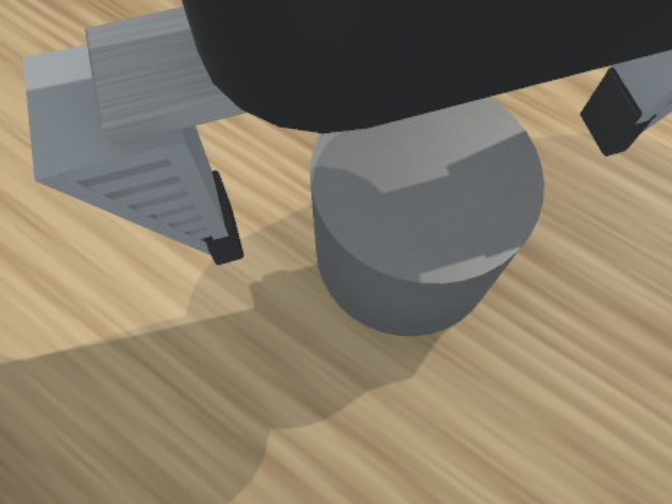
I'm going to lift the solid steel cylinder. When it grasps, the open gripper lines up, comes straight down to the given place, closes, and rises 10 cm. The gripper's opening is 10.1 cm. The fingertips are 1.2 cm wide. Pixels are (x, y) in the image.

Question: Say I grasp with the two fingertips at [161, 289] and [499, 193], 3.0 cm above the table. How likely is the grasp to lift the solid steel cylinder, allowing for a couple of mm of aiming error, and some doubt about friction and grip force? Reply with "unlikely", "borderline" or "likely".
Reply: unlikely
